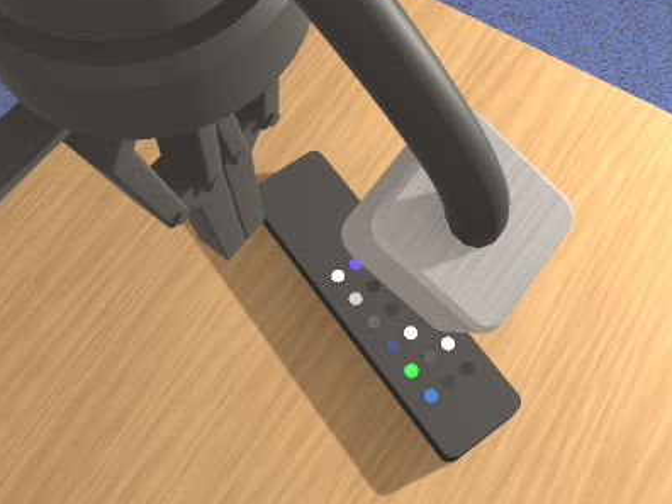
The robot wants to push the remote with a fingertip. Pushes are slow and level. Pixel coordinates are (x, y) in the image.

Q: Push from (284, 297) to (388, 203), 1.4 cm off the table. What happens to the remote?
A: It slides, and turns clockwise by about 40° (seen from above).
